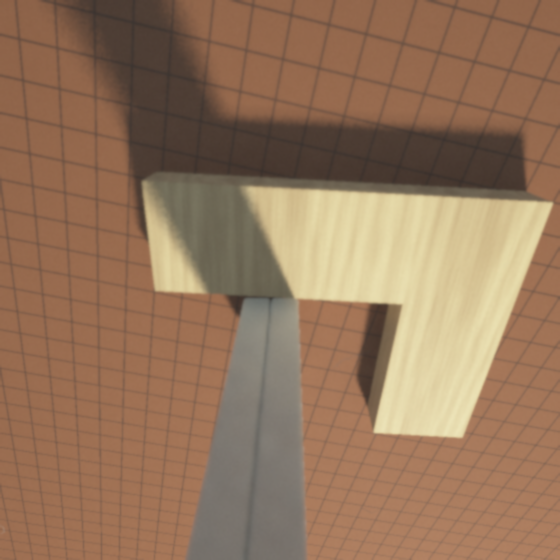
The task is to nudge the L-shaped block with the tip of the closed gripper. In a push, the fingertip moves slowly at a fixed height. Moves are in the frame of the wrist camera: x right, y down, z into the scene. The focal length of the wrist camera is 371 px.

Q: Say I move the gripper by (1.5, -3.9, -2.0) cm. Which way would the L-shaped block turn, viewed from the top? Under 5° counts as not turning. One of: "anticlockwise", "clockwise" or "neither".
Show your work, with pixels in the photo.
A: The push goes from (271, 327) to (330, 178).
In the photo, it goes mostly up.
The center of mass is at (371, 288).
The push's line passes left of the center of mass.
Pushing up, left of the center of mass, turns it clockwise.
Answer: clockwise
